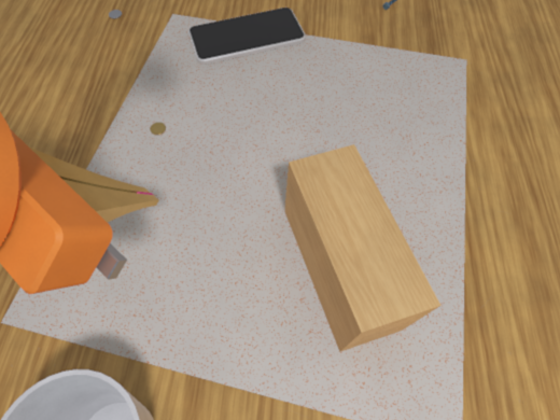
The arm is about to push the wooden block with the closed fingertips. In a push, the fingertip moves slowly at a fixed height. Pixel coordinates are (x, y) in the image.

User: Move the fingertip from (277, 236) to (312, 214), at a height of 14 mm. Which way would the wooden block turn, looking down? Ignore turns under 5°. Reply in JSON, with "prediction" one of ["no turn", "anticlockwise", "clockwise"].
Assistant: {"prediction": "clockwise"}
